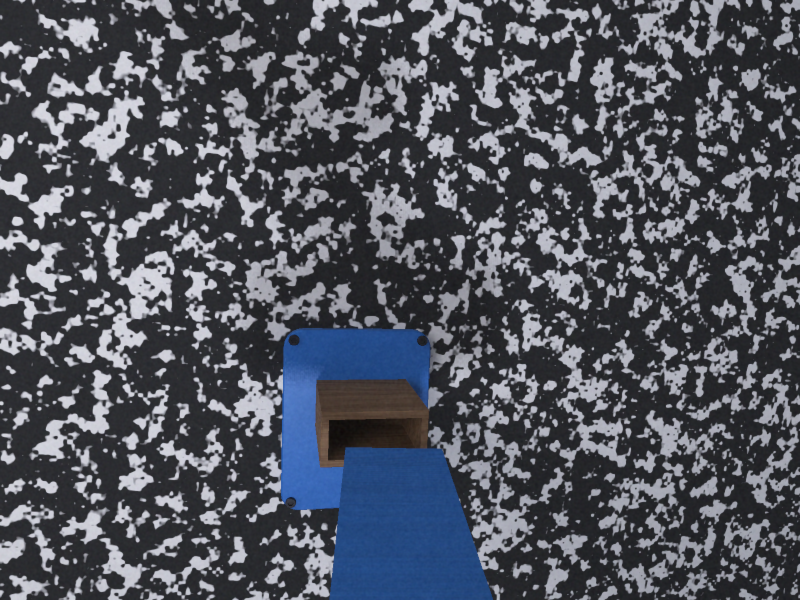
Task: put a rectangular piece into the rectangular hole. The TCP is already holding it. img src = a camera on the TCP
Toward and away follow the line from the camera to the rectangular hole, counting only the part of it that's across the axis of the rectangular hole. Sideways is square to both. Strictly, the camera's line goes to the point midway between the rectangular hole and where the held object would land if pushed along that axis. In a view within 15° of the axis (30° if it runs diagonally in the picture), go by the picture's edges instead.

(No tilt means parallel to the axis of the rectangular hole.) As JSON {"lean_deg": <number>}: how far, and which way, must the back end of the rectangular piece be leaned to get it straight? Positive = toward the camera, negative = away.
{"lean_deg": -3}

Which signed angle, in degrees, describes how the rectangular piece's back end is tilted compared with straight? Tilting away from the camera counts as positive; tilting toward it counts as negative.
-3°

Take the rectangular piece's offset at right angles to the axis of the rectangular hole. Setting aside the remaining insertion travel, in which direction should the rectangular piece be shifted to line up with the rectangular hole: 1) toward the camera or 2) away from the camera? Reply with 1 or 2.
1

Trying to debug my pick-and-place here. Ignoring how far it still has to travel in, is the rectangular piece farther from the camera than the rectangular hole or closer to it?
Farther

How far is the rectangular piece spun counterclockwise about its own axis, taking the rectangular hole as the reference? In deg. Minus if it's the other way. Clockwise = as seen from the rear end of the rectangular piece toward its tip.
0
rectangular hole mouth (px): (375, 438)
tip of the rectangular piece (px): (393, 467)
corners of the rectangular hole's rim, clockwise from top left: (329, 420), (421, 417), (420, 456), (327, 460)
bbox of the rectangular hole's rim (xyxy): [327, 417, 421, 460]
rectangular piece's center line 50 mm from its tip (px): (399, 527)
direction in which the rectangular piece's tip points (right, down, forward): [-0.07, -0.12, 0.99]
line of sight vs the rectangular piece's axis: 23°
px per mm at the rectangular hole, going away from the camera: 2.0
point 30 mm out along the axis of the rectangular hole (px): (385, 464)
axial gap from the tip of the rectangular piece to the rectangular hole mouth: 21.5 mm
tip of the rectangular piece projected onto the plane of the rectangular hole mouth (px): (385, 448)
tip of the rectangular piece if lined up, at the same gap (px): (382, 456)
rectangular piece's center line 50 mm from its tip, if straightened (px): (418, 526)
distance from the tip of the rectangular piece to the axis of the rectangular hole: 6.8 mm
